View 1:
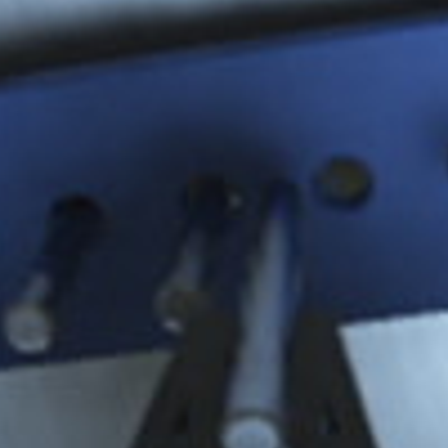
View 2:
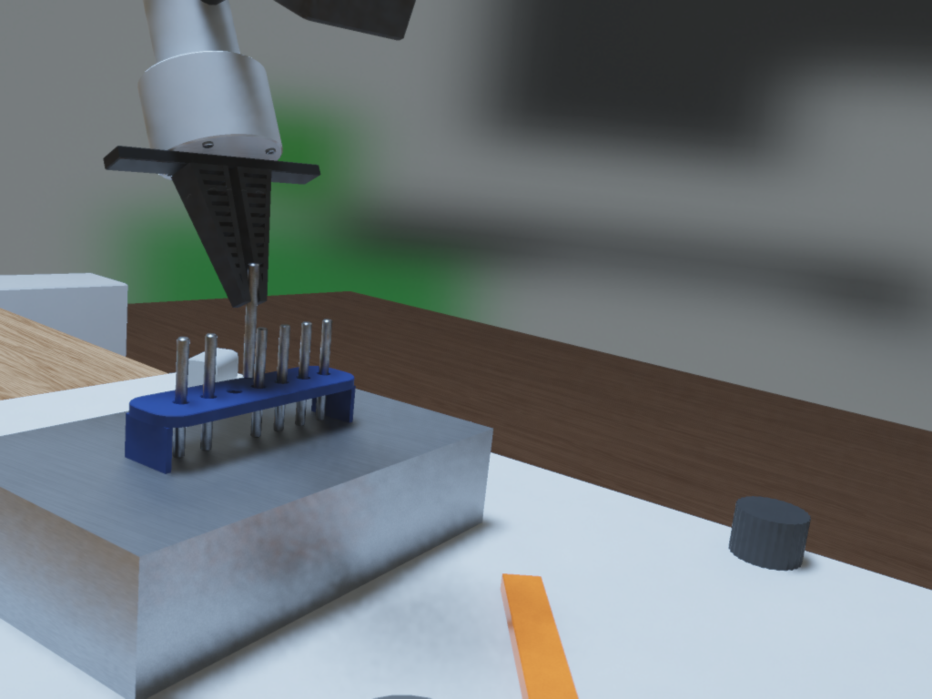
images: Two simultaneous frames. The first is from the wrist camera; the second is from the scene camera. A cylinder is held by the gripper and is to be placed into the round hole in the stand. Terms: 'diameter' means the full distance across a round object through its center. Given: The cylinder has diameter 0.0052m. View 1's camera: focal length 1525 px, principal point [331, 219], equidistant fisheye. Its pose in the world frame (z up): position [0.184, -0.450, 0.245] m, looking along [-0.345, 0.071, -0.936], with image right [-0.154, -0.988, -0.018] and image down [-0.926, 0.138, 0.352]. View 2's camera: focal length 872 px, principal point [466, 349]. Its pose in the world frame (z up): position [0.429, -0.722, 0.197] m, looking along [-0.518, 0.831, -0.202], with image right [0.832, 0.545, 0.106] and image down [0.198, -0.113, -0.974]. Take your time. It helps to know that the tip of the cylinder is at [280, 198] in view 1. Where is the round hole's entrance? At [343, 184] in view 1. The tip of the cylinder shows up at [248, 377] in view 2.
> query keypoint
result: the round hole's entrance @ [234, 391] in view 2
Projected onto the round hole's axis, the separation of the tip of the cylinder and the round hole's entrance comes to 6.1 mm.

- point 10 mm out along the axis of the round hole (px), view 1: [342, 215]
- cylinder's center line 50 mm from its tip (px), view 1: [255, 411]
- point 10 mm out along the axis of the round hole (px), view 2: [235, 370]
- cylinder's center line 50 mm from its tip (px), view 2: [253, 274]
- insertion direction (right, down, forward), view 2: [-0.11, 0.97, 0.20]
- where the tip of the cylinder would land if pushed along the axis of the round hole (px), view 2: [247, 389]
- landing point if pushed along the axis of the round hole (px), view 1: [283, 180]
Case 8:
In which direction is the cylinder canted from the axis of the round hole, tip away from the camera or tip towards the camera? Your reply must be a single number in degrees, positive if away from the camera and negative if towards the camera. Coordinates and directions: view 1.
0.1
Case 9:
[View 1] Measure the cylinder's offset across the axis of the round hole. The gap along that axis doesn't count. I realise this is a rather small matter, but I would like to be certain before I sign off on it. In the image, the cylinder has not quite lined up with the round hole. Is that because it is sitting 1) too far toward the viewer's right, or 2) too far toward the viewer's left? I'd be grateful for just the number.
2
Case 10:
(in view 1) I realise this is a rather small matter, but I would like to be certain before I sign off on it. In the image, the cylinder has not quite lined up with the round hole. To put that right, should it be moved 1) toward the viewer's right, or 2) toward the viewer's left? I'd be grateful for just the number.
1
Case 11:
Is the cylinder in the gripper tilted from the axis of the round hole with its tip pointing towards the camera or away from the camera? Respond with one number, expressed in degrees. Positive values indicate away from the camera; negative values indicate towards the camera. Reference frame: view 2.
0.3
